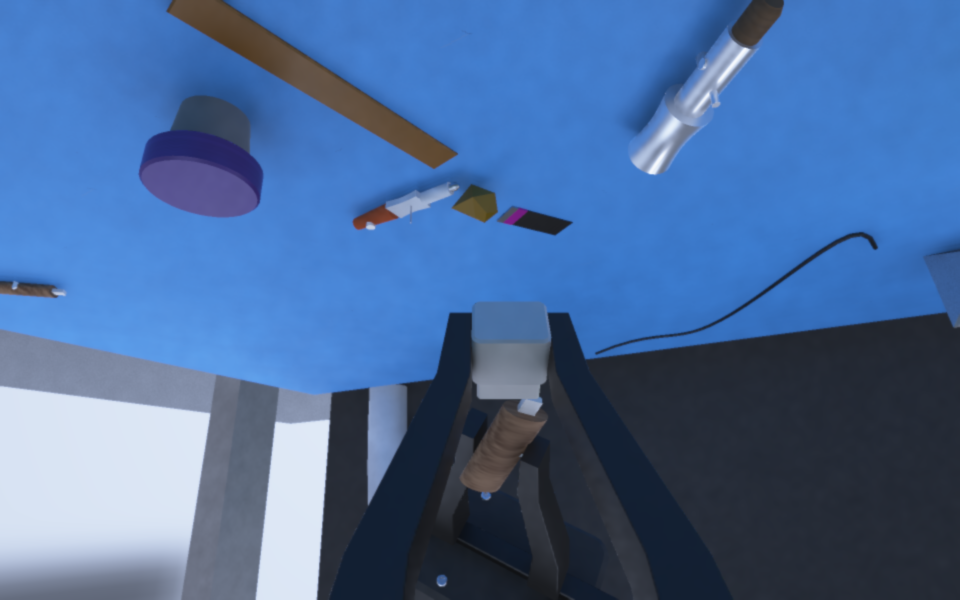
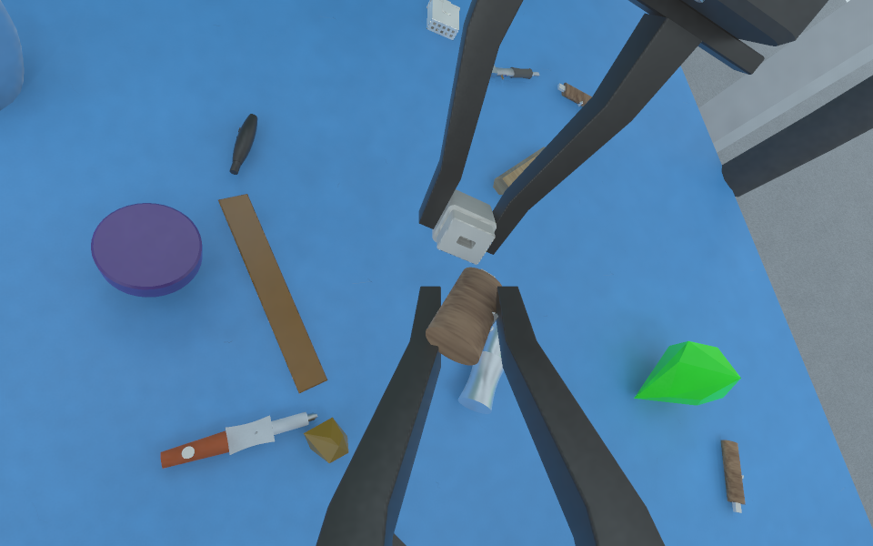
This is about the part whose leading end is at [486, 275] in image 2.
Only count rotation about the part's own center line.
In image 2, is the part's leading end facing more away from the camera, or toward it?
away
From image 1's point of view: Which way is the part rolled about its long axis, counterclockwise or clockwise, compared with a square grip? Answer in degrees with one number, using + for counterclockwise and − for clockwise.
27.8
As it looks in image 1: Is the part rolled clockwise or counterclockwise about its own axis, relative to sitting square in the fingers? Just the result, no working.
counterclockwise
